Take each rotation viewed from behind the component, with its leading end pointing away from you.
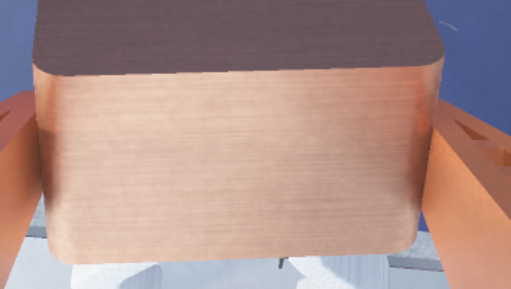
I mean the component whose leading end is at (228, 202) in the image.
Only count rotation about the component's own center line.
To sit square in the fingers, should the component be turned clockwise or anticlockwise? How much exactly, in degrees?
5.7° clockwise
